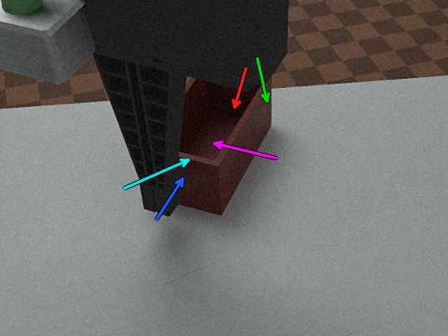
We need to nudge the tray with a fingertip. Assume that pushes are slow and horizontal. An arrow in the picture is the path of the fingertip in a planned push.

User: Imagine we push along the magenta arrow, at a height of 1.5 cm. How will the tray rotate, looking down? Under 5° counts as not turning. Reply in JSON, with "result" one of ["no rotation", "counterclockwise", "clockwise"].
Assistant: {"result": "no rotation"}
